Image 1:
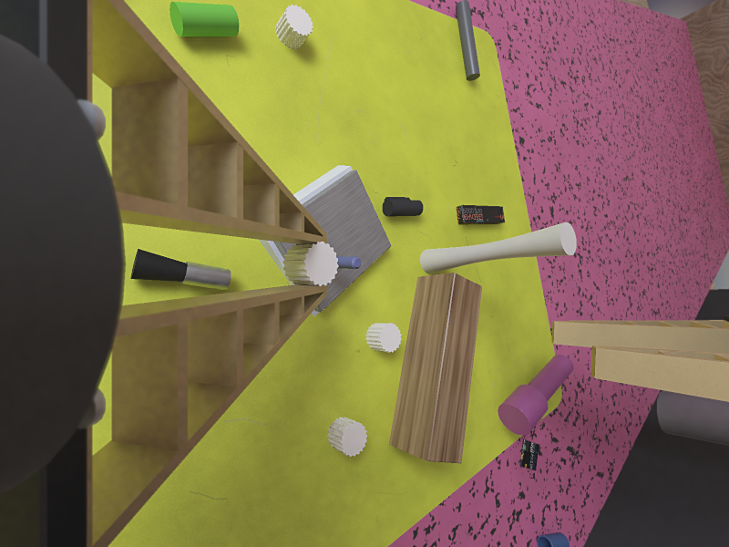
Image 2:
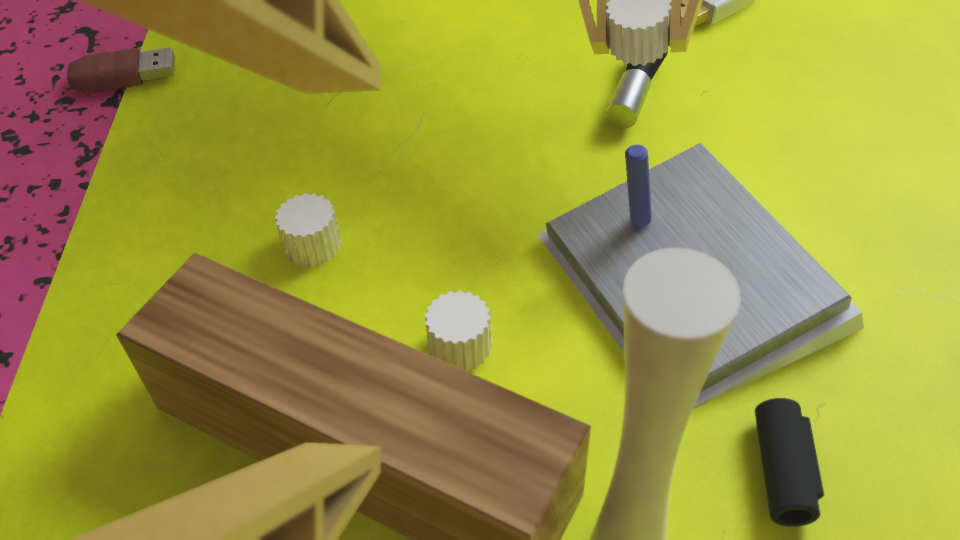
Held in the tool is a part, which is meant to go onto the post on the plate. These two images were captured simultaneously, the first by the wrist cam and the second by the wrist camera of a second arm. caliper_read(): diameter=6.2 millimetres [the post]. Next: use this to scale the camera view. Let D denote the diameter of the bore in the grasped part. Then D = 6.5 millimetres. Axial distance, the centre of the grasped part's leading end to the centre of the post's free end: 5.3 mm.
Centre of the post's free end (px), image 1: (357, 262)
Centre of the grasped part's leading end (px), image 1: (300, 264)
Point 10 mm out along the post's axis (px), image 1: (371, 263)
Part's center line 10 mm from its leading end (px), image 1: (315, 264)
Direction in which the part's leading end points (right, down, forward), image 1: [-0.73, 0.02, 0.69]
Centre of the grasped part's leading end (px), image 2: (639, 42)
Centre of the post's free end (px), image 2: (636, 150)
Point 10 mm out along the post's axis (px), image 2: (634, 124)
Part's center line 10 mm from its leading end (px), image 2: (638, 17)
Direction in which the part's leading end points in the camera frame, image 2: [0.16, 0.51, 0.85]
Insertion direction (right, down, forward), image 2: [0.18, 0.58, 0.80]
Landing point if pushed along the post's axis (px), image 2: (639, 56)
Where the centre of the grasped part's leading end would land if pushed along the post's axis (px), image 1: (294, 264)
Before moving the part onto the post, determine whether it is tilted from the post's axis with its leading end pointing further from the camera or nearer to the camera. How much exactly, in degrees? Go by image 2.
4.8° further
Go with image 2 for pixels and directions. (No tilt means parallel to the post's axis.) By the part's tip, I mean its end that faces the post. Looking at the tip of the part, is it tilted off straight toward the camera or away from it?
Away
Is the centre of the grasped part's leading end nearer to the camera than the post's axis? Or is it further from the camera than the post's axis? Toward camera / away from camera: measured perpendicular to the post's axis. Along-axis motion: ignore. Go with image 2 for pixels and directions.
Further
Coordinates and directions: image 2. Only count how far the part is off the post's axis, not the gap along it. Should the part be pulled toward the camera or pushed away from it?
pulled
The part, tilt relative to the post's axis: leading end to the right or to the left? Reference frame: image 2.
Left
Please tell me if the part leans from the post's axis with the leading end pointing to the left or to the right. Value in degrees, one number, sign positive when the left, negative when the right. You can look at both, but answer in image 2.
+1.8
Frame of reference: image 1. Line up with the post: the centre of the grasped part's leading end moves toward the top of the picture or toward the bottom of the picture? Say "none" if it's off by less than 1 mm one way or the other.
Up
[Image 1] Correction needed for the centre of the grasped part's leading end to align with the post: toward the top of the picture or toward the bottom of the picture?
Up
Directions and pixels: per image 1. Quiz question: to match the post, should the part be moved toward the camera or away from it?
Away from it
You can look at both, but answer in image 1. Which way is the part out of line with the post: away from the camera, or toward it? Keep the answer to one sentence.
It is out of line toward the camera.
